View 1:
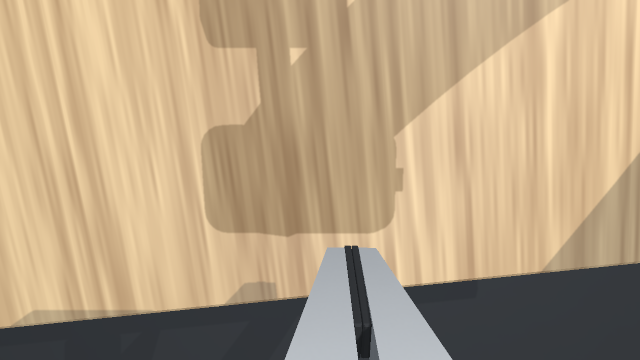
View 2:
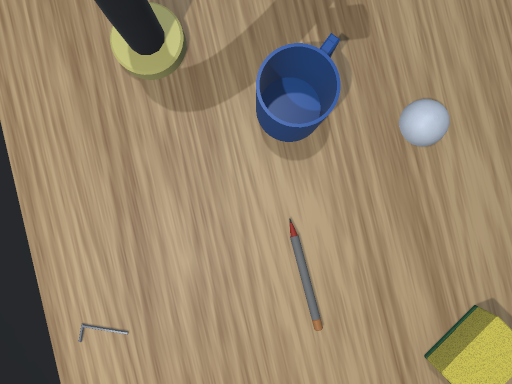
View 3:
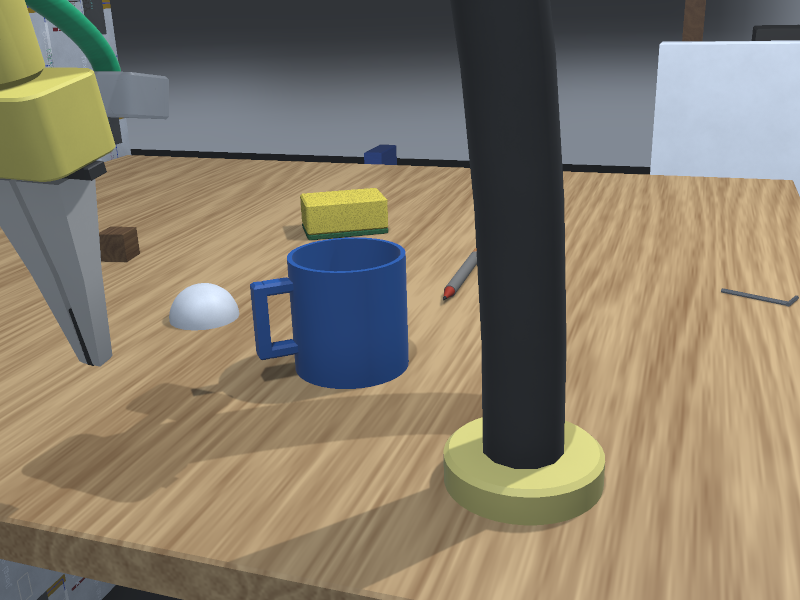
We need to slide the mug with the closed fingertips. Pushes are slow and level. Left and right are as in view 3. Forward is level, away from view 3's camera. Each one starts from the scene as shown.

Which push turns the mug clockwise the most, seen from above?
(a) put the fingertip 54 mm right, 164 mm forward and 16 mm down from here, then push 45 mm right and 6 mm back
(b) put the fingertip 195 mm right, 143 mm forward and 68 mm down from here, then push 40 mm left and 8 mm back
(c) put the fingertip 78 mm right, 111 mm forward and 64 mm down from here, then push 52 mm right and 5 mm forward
(b)

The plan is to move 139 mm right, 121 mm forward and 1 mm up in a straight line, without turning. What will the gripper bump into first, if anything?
The mug

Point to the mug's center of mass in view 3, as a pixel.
[342, 320]

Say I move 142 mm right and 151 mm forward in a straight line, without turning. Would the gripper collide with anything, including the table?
Yes

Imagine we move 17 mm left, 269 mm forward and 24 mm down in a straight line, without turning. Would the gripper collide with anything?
No.

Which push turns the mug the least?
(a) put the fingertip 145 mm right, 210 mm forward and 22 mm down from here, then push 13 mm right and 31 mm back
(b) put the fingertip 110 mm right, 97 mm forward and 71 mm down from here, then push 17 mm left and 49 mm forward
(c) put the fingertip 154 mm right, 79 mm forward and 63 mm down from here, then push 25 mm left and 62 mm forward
(c)

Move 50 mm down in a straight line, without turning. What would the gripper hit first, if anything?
Nothing
